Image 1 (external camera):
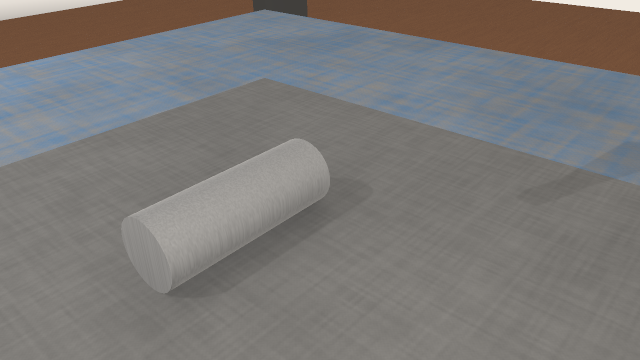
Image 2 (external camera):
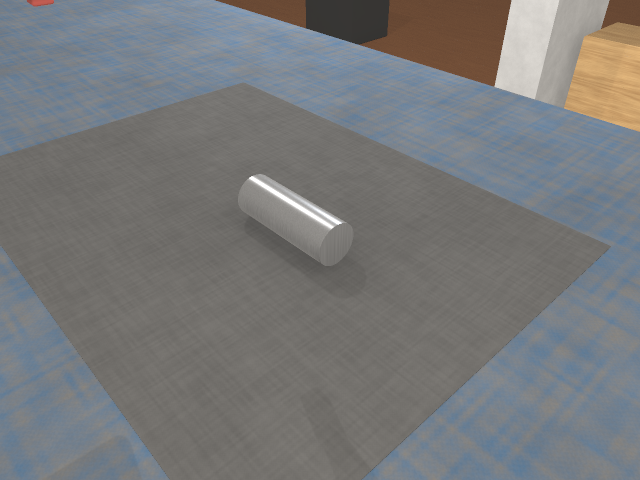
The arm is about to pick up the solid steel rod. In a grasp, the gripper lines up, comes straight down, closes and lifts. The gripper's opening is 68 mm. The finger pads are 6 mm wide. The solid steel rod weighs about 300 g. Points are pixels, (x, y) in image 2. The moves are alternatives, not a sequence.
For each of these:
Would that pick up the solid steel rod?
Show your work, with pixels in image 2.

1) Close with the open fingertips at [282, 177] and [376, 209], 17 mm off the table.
Way in: clear.
Between the pads: nothing. They close 6 mm to the side of it.
Answer: No

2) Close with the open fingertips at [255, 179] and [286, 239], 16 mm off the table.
Way in: clear.
The fingers overlap it by 10 mm from their tips.
They meet a corner or a slope.
That's too steep for friction to hold.
Answer: No

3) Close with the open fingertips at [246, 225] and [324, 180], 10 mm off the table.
Way in: clear.
The fingers overlap it by 16 mm from their tips.
Width at the pads: 28 mm
Once gripped, the pads press on it about 10° from head-on.
Weight: about 300 g
Center of mass: [293, 217], 18 mm horizontally from the middle of where it's gripped
The pads can hold that.
Answer: Yes

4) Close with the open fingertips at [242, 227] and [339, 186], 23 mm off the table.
Way in: clear.
The fingers overlap it by 3 mm from their tips.
They meet a corner or a slope.
That's too steep for friction to hold.
Answer: No

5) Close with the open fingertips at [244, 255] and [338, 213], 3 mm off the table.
Way in: clear.
The fingers overlap it by 23 mm from their tips.
Width at the pads: 26 mm
Once gripped, the pads press on it head-on.
Weight: about 300 g
Center of mass: [293, 217], 1 mm horizontally from the middle of where it's gripped
The pads can hold that.
Answer: Yes

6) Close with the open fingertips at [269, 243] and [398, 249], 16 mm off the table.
Way in: clear.
The fingers overlap it by 9 mm from their tips.
They meet a corner or a slope.
That's too steep for friction to hold.
Answer: No

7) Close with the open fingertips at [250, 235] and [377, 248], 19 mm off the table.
Way in: clear.
The fingers overlap it by 5 mm from their tips.
They meet a corner or a slope.
That's too steep for friction to hold.
Answer: No
